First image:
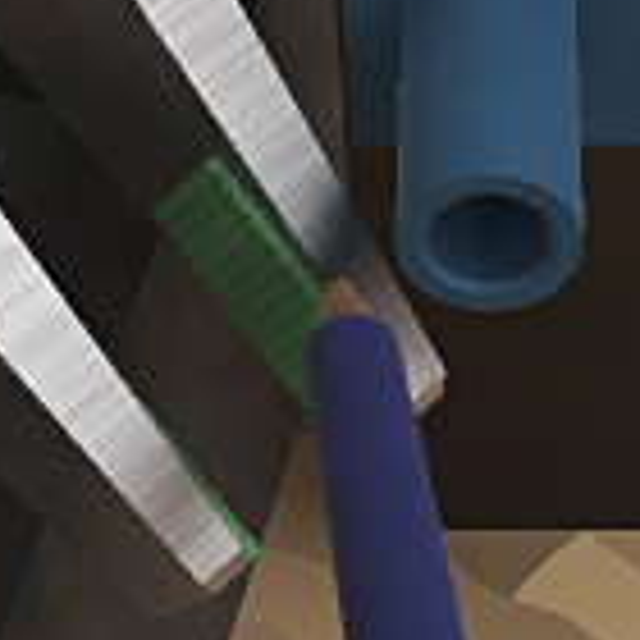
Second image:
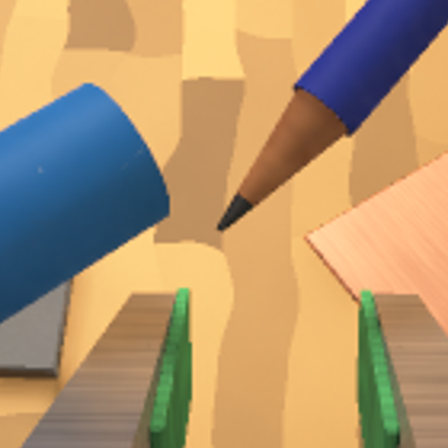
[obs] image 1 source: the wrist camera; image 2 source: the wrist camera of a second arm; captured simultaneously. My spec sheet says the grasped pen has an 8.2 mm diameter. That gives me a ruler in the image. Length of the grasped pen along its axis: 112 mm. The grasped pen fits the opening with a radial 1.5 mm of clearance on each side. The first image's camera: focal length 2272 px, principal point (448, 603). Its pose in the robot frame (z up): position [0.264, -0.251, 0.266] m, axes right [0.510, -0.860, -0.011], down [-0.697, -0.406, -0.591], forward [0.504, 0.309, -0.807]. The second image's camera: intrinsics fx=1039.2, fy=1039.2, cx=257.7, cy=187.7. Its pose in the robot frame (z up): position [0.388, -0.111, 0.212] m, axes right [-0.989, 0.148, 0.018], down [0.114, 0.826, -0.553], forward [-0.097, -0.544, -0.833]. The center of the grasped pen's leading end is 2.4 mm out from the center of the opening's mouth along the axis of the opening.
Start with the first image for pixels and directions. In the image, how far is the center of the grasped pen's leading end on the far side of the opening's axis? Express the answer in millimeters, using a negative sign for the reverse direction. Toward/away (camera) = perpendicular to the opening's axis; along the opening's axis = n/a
1.6

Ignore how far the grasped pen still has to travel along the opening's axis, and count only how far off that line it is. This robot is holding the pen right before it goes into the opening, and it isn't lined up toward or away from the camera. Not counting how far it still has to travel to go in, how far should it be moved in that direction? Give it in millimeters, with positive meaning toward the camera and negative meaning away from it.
+1.6 mm

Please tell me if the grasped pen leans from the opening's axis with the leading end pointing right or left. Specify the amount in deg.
7° left

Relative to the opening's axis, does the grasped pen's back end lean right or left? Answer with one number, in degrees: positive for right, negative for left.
7

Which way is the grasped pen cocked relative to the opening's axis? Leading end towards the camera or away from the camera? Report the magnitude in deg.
20° away
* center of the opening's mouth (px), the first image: (489, 245)
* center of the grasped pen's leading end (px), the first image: (336, 272)
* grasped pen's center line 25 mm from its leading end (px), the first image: (361, 405)
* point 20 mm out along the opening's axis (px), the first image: (488, 414)
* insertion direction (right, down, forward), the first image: [0.01, -0.81, 0.59]
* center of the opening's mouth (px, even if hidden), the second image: (124, 151)
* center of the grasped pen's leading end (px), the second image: (219, 230)
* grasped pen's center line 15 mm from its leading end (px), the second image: (312, 122)
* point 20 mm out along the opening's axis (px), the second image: (268, 64)
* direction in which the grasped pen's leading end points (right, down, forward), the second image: [-0.65, 0.75, -0.10]
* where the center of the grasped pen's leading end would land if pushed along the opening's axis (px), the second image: (200, 242)
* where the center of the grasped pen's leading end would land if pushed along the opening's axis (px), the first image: (337, 252)
